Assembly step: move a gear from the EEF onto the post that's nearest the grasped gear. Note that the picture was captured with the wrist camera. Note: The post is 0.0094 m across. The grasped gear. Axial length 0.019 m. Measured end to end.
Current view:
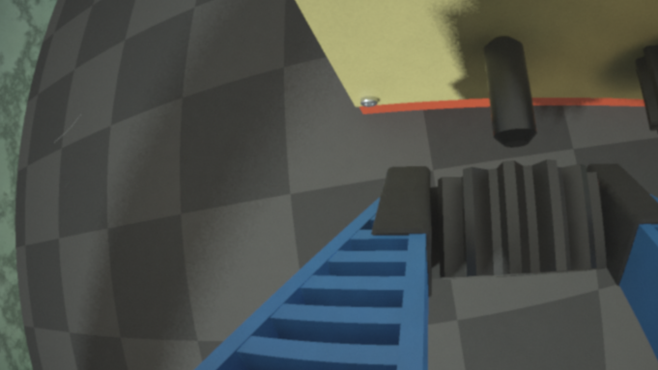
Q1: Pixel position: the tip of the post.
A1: [516, 144]

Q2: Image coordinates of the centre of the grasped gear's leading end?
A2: [514, 187]

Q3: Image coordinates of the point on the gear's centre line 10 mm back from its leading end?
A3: [517, 234]

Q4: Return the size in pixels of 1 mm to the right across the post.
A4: 4.7

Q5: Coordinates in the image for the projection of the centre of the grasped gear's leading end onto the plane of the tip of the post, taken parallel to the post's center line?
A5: [510, 147]

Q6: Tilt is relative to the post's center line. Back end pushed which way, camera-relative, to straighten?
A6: Away from the camera.

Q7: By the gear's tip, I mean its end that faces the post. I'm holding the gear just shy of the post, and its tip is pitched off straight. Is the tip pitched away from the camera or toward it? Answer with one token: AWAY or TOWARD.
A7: AWAY

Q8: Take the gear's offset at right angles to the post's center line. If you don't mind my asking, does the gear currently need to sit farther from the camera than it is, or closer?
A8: closer

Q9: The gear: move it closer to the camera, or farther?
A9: Closer

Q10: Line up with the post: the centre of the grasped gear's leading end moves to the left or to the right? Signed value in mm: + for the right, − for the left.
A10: 1

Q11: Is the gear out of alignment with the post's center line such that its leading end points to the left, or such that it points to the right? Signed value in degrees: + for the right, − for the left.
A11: 1
